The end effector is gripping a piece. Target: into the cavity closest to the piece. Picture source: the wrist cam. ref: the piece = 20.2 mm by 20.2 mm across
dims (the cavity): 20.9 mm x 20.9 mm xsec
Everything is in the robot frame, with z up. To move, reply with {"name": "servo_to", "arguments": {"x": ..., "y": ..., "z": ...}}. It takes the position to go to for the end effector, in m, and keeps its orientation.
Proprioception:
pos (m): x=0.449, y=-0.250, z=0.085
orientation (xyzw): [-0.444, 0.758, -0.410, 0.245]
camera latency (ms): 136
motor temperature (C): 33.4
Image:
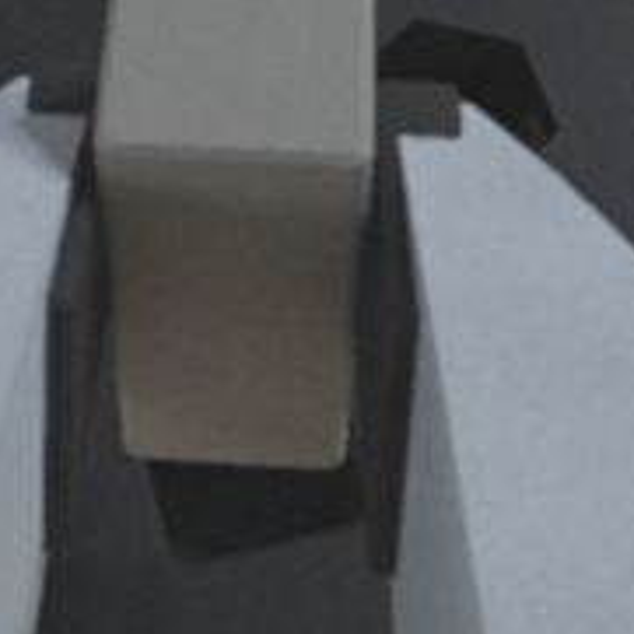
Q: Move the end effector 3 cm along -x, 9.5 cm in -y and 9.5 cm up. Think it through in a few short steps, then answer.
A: Now at x=0.449, y=-0.250, z=0.085
Move by x=-0.030, y=-0.095, z=0.095
x: 0.449 - 0.030 = 0.419
y: -0.250 - 0.095 = -0.345
z: 0.085 + 0.095 = 0.180
=> {"name": "servo_to", "arguments": {"x": 0.419, "y": -0.345, "z": 0.180}}
